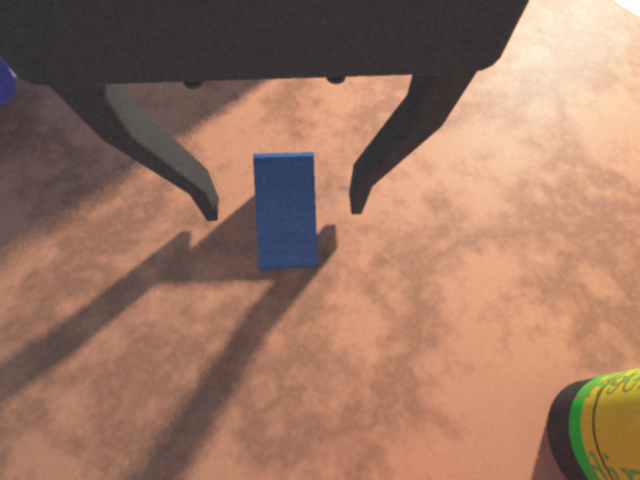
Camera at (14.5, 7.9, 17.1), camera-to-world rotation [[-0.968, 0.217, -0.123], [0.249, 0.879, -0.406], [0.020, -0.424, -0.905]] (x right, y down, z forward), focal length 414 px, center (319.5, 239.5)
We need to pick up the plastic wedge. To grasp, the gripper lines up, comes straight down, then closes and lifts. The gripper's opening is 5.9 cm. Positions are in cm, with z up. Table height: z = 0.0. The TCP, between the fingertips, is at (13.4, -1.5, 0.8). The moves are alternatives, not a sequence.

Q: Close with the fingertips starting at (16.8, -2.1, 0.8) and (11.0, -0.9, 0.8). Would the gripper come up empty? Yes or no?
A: No

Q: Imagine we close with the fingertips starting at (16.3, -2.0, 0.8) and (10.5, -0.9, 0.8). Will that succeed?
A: Yes.

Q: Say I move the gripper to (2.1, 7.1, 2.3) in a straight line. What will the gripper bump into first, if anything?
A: The plastic wedge

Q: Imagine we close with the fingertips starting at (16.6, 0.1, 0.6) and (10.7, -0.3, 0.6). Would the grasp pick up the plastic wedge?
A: Yes.

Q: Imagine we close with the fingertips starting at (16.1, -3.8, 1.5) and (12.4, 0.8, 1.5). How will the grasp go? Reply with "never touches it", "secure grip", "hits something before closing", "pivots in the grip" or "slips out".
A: slips out

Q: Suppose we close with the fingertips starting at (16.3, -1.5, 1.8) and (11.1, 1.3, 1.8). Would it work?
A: No.

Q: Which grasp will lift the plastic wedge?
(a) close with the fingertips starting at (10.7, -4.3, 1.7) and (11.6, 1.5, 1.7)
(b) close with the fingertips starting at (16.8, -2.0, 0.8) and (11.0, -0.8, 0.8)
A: (b)

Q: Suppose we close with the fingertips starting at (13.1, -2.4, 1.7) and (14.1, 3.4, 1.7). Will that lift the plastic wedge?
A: No

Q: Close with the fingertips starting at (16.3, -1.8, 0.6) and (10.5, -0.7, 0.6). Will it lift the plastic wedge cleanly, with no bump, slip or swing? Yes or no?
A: Yes
